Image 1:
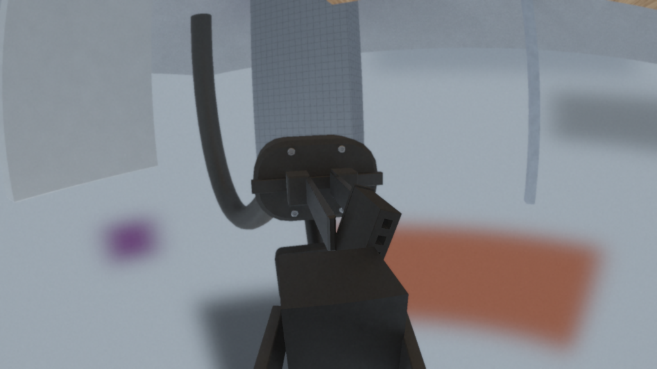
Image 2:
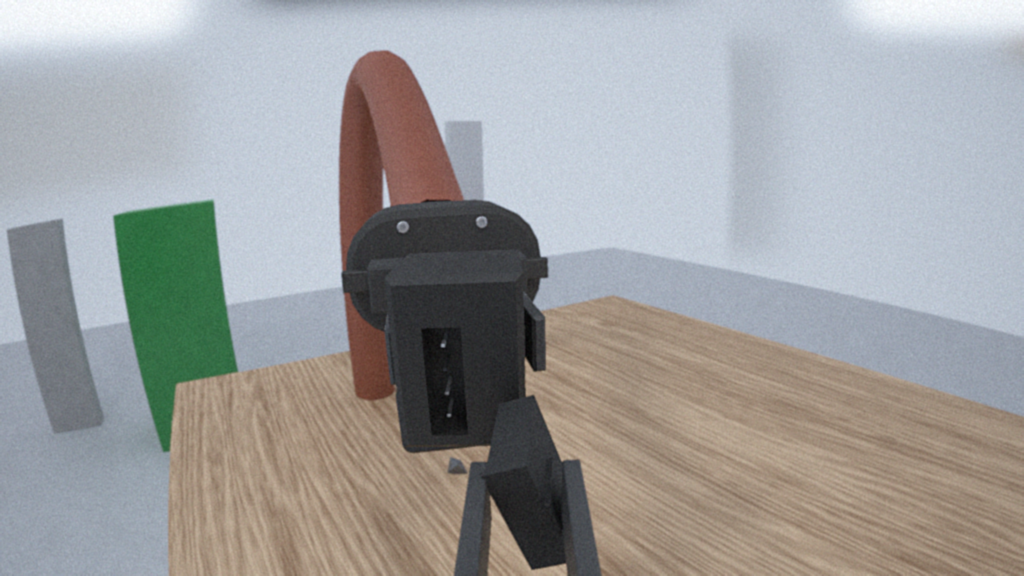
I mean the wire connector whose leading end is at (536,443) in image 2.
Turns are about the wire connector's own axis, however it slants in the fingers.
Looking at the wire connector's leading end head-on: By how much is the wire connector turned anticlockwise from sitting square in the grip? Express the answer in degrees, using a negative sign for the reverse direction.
-19

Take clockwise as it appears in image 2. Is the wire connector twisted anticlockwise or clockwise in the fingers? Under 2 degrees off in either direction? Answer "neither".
Anticlockwise

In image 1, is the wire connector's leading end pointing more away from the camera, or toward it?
Toward

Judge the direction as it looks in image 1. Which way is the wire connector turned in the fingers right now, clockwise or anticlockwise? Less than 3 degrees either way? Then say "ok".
Clockwise
